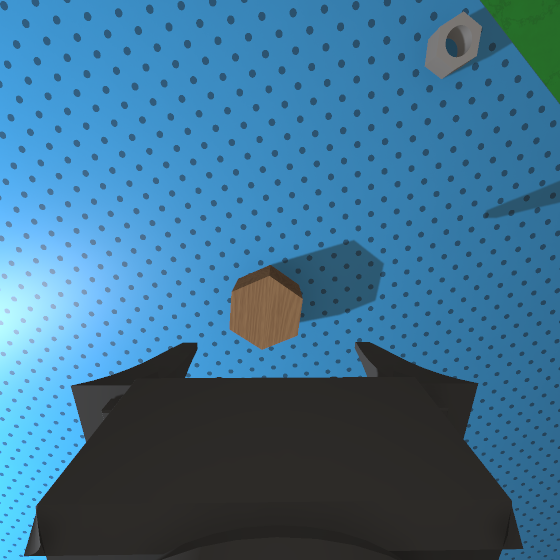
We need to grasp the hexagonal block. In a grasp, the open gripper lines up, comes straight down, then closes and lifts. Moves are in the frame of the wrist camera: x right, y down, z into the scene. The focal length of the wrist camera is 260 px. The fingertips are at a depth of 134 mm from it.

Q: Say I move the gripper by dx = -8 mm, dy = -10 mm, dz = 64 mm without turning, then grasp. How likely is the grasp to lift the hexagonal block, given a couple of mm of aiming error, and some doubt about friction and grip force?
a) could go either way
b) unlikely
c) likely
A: c
